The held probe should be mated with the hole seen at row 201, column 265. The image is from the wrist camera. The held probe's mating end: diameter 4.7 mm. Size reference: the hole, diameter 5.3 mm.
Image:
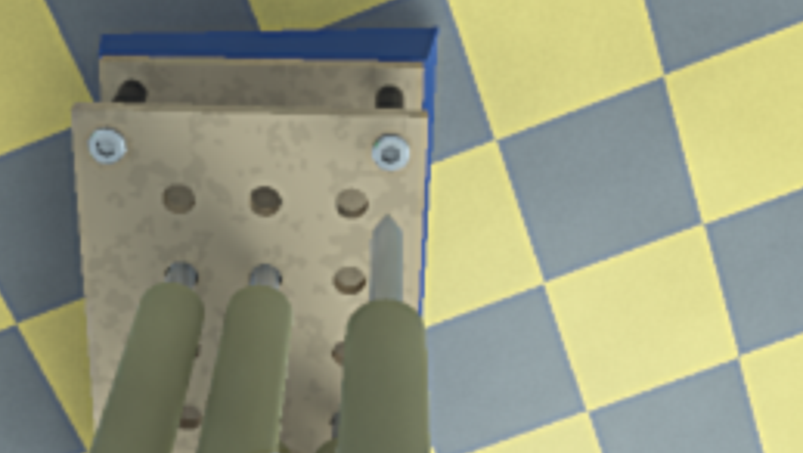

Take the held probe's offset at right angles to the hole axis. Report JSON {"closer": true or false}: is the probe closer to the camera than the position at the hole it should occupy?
{"closer": true}
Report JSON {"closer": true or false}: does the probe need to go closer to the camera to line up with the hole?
{"closer": false}
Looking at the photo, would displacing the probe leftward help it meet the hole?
Yes
